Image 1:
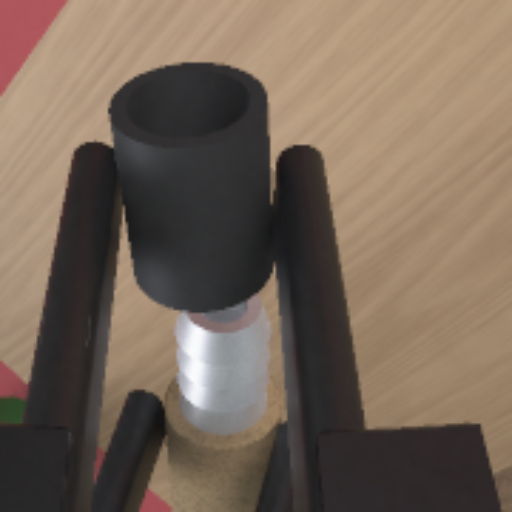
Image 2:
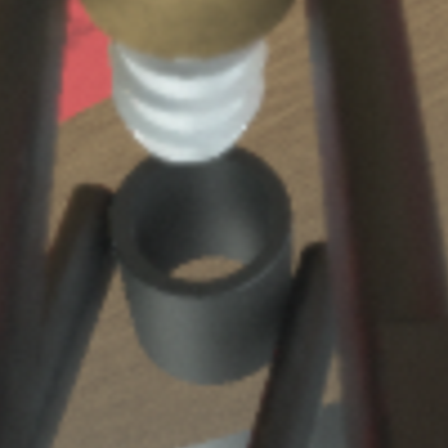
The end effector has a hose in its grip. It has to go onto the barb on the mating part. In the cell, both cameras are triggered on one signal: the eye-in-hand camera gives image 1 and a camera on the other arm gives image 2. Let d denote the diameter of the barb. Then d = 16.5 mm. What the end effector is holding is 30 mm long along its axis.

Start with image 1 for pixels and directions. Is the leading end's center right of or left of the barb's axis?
Left
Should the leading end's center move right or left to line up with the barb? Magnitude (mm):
Right, 3.0 mm
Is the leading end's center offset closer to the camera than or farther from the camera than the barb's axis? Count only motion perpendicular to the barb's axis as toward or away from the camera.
Closer
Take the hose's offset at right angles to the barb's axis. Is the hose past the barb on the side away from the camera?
No
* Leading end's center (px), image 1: (203, 264)
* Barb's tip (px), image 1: (223, 305)
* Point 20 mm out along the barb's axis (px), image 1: (222, 216)
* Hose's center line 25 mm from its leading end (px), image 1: (190, 130)
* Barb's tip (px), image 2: (187, 113)
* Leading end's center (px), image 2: (200, 216)
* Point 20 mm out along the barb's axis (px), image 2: (187, 196)
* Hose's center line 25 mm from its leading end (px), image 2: (211, 299)
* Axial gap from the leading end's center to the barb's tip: 14.5 mm
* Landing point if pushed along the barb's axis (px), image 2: (201, 155)
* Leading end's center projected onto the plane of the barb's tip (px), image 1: (205, 327)
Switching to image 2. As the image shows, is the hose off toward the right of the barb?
Yes
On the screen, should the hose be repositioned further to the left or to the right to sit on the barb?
It should be repositioned further to the left.
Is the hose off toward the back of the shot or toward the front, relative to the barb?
Toward the front
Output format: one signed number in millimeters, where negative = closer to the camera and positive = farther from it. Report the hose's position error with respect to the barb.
-5.6
